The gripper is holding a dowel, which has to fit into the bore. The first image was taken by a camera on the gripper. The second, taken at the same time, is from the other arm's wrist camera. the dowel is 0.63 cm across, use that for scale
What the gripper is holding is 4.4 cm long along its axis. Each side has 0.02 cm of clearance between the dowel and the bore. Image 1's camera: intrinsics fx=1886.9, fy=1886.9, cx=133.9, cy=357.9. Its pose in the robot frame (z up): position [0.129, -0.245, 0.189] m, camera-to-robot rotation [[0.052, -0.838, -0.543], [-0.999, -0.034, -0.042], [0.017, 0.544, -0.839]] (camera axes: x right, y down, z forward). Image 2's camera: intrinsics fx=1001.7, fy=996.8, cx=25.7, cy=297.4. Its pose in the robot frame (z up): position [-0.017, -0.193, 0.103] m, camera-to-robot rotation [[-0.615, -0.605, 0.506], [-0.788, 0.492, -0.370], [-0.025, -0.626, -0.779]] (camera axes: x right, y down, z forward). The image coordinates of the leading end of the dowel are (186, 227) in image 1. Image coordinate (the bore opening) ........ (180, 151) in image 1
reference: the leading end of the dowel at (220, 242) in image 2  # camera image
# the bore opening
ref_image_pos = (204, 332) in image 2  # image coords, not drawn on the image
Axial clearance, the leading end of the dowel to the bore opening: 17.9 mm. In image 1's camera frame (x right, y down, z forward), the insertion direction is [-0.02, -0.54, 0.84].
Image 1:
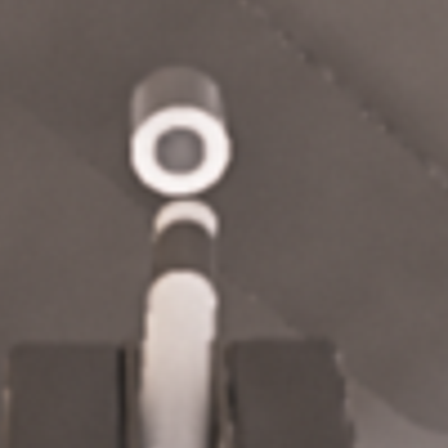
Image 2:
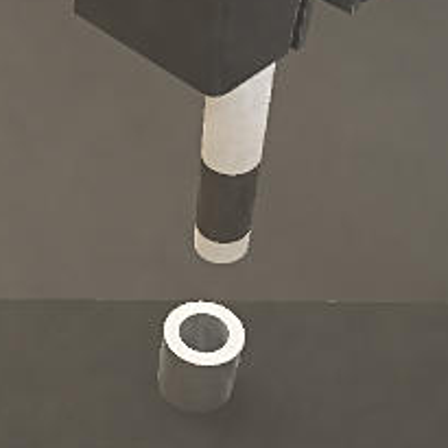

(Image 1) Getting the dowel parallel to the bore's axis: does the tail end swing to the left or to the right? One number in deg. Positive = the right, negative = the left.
4

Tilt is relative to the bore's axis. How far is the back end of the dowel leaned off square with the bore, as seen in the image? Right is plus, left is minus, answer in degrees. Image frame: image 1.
-4°

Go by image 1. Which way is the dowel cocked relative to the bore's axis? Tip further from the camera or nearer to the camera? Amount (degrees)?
1° further
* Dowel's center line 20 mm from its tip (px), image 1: (180, 326)
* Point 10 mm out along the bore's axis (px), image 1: (183, 192)
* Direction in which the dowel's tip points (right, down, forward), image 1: [0.05, -0.54, 0.84]
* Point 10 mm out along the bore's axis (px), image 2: (213, 284)
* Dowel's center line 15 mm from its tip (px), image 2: (231, 153)
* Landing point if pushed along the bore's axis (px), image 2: (203, 332)
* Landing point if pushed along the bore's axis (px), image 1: (180, 151)
